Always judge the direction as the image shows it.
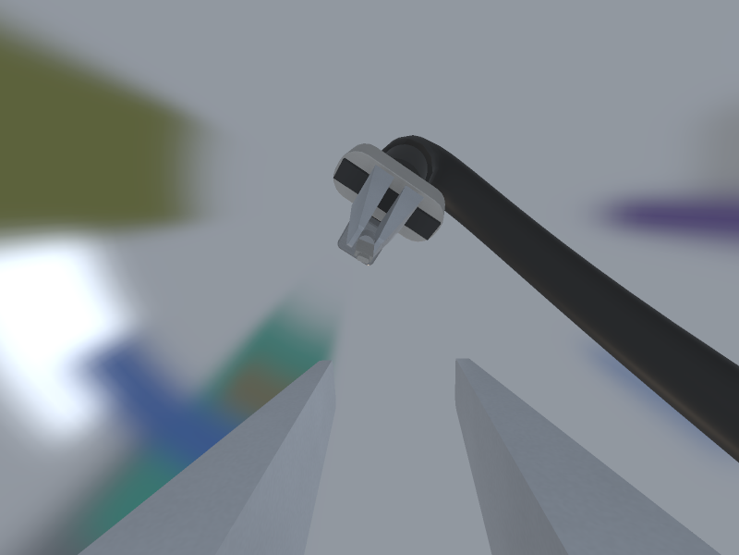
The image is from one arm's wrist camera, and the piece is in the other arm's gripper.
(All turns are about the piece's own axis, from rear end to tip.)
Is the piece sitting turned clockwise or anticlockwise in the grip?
Anticlockwise
